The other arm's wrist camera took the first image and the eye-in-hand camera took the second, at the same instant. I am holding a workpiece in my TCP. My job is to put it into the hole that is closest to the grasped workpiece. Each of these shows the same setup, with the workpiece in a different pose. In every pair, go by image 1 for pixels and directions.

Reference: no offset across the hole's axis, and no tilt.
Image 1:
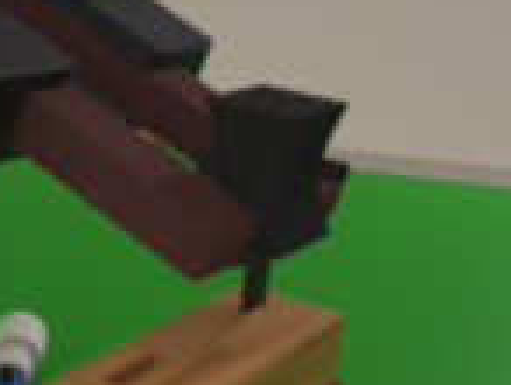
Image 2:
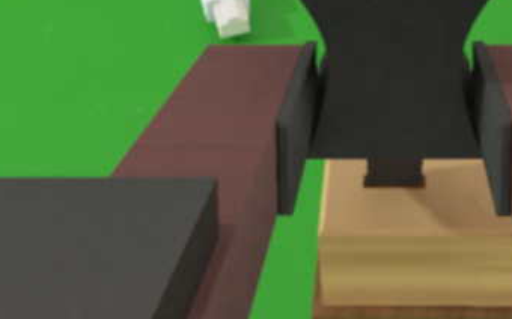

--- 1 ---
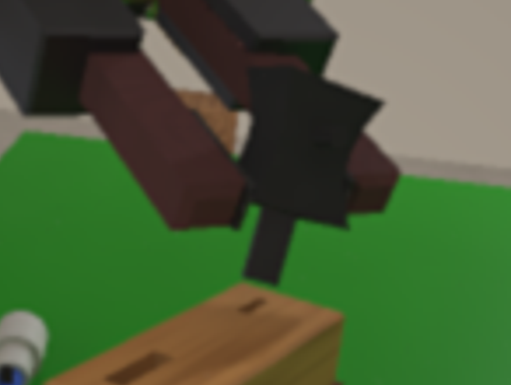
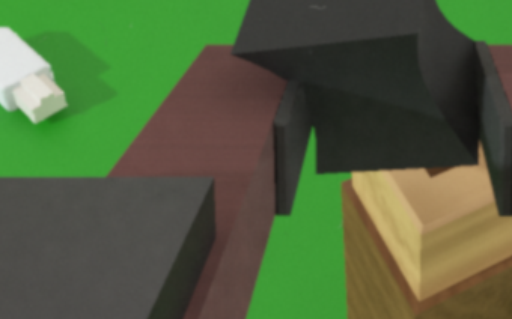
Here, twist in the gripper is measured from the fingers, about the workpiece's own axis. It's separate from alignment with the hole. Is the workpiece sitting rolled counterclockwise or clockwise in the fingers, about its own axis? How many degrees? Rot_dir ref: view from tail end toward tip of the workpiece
Clockwise, 7 degrees

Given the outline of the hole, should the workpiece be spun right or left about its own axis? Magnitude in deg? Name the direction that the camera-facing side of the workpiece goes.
Right, 36 degrees

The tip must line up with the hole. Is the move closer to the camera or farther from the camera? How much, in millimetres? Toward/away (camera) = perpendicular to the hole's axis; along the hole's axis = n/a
Closer, 4.8 mm

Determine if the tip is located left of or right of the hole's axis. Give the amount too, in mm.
Right, 0.7 mm

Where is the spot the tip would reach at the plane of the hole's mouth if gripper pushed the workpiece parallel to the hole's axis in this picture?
[257, 297]

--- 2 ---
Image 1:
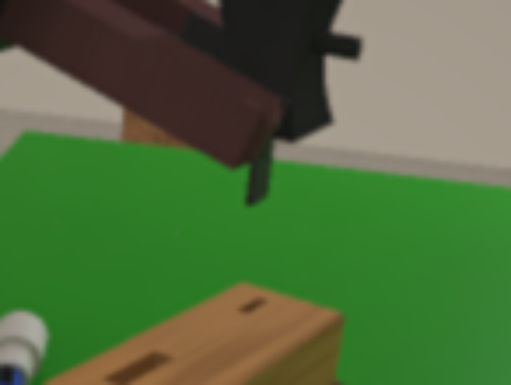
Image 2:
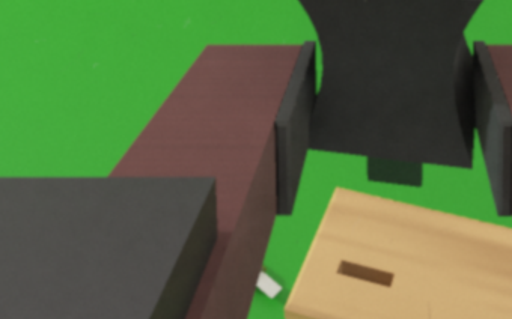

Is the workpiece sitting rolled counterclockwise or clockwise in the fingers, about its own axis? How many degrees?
Clockwise, 9 degrees

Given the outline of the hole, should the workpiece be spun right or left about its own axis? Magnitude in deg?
Left, 7 degrees

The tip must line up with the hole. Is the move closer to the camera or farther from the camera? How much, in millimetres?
Farther, 4.5 mm

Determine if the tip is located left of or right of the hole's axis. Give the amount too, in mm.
Left, 1.8 mm

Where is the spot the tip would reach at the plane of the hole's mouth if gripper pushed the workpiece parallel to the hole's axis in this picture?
[242, 312]

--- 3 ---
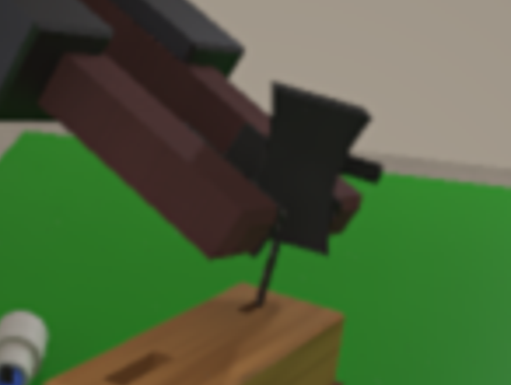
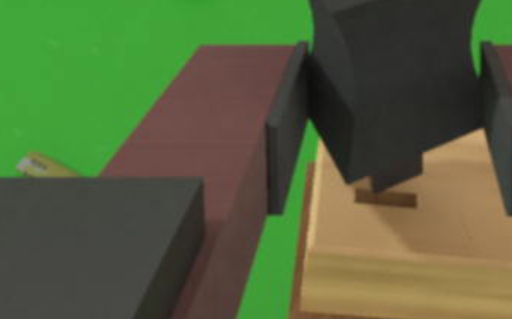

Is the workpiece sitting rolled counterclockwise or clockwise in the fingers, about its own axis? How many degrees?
Counterclockwise, 27 degrees

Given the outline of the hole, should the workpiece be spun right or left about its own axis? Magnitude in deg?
Left, 27 degrees

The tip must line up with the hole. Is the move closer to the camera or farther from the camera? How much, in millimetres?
Farther, 2.0 mm

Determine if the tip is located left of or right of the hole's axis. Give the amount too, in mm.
Right, 1.0 mm

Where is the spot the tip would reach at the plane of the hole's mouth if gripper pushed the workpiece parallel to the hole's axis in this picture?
[257, 310]
